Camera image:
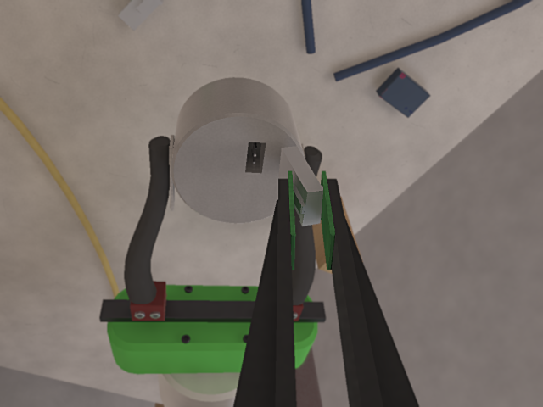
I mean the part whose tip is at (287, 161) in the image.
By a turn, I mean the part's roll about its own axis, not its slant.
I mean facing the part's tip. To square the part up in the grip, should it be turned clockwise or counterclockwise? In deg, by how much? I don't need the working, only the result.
clockwise, 5°
